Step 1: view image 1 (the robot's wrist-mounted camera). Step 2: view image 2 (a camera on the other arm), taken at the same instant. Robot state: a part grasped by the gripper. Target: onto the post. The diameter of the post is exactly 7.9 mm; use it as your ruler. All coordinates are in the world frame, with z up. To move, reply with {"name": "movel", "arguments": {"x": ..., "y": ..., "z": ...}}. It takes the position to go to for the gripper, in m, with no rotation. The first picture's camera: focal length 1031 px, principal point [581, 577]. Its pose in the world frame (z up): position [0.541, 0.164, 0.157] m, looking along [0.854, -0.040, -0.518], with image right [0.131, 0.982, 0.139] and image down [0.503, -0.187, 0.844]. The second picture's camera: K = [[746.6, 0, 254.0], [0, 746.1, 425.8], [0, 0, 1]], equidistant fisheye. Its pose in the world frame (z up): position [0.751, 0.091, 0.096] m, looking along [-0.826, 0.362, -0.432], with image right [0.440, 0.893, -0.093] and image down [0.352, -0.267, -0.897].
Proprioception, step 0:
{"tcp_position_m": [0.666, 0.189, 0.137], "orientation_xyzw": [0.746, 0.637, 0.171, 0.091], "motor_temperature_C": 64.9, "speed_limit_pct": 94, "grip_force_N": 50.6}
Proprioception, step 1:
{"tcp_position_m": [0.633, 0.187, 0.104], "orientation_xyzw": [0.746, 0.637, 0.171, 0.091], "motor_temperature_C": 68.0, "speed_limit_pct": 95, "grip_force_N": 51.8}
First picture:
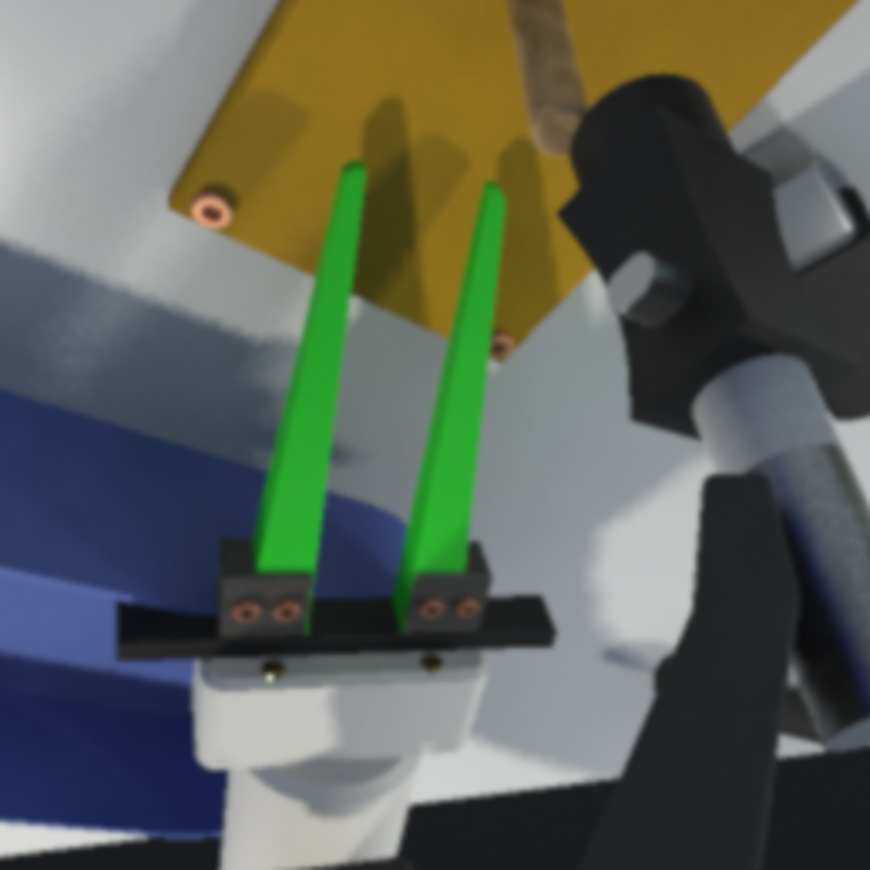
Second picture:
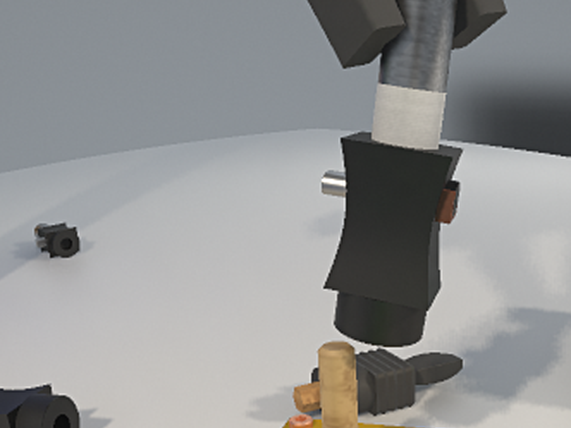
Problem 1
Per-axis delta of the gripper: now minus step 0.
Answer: [-0.033, -0.002, -0.033]
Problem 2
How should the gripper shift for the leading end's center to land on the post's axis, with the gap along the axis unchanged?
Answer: {"name": "movel", "arguments": {"x": 0.631, "y": 0.177, "z": 0.104}}
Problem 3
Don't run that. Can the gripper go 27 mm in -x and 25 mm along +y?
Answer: {"name": "movel", "arguments": {"x": 0.606, "y": 0.212, "z": 0.104}}
